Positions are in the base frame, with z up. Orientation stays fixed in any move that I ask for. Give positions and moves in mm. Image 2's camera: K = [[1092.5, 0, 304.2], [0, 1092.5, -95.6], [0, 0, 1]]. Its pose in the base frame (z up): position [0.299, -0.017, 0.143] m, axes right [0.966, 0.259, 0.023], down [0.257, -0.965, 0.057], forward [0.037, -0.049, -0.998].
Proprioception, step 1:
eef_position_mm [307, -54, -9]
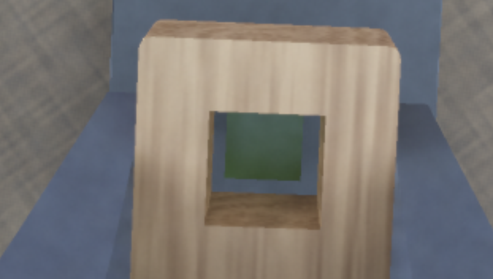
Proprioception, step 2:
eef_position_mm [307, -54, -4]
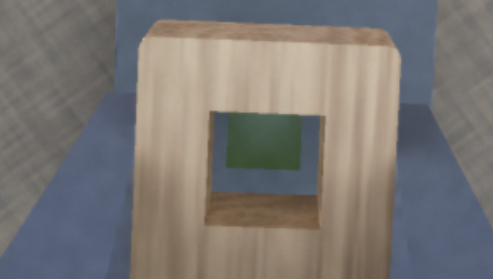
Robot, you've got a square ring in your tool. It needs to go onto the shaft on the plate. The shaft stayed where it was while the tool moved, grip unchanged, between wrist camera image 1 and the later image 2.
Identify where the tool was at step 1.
[307, -54, -9]

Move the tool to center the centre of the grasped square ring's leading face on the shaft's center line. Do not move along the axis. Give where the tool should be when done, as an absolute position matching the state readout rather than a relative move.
[307, -55, -4]

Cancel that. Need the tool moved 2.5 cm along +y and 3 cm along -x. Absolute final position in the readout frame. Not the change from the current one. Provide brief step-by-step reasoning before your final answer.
Now at [307, -54, -4]
Move by [-30, 25, 0]
x: 307 - 30 = 277
y: -54 + 25 = -29
z: -4 + 0 = -4
Answer: [277, -29, -4]
